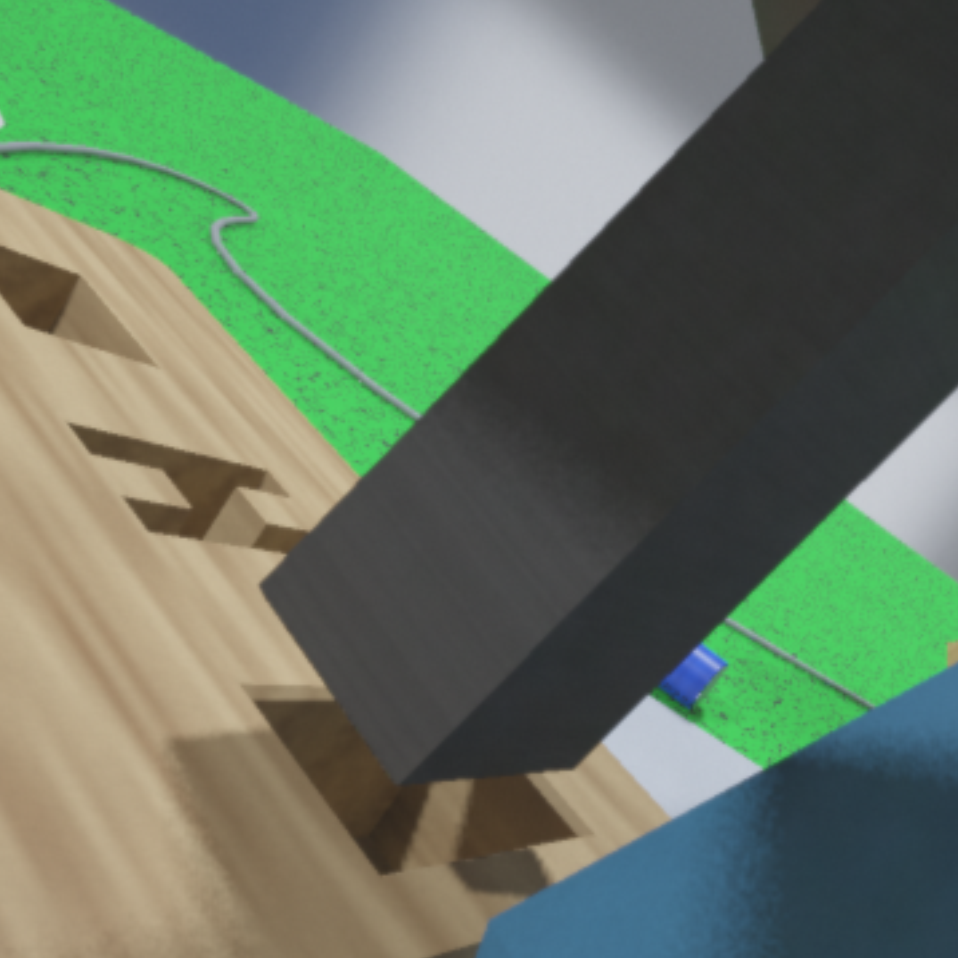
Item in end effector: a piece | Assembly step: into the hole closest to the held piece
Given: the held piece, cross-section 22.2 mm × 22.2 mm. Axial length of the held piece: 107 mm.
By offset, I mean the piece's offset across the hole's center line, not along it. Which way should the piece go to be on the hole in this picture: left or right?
right

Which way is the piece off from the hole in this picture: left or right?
left

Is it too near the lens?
Yes

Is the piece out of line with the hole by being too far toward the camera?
Yes

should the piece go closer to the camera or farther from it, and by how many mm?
farther from the camera, 5.0 mm

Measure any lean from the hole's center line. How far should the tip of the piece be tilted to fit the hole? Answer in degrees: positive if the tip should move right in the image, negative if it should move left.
+9°

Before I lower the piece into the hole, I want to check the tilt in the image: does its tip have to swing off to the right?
Yes

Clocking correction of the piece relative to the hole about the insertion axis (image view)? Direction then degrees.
CW 5 deg
